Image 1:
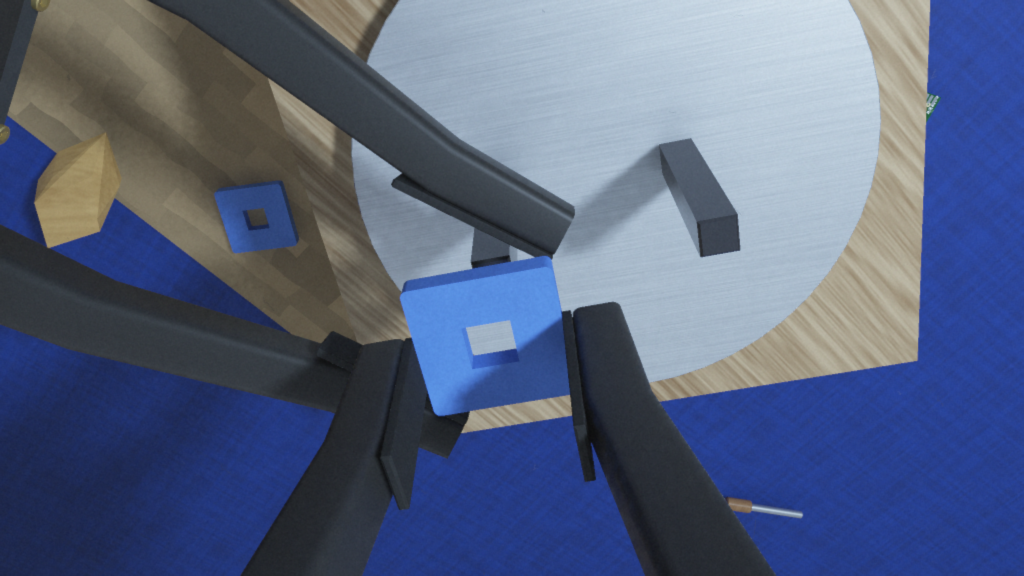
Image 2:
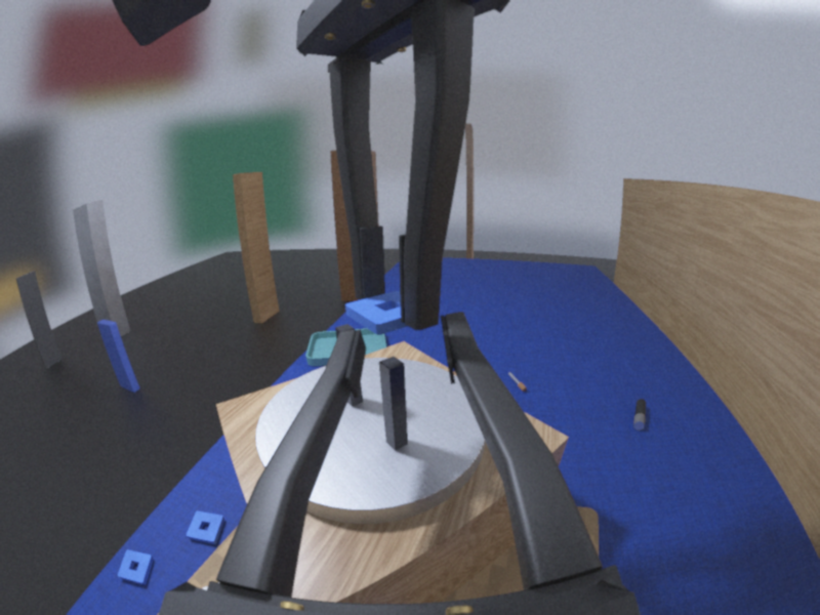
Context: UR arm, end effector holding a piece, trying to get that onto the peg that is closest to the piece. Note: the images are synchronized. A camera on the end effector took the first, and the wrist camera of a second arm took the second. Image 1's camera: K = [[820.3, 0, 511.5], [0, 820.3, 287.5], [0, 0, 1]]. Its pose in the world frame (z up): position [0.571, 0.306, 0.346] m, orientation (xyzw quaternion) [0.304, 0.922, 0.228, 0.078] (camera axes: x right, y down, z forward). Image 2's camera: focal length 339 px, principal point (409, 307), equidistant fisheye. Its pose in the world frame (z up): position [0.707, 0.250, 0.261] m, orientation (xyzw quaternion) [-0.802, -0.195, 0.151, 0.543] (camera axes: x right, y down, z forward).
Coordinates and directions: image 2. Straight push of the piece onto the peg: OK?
Yes. It's lined up and straight, so push it straight on.
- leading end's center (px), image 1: (491, 331)
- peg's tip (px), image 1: (494, 277)
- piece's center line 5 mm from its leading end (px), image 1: (490, 344)
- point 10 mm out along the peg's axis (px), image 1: (492, 297)
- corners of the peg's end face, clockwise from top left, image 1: (473, 265), (507, 259), (514, 289), (481, 294)
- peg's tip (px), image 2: (391, 361)
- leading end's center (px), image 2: (389, 316)
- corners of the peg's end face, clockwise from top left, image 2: (380, 360), (393, 355), (402, 362), (389, 367)
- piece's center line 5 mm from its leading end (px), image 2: (388, 306)
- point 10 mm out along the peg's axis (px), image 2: (390, 343)
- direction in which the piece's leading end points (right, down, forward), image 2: [0.03, 0.93, 0.36]
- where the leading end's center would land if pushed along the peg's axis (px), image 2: (391, 361)
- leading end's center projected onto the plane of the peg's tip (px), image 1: (494, 277)
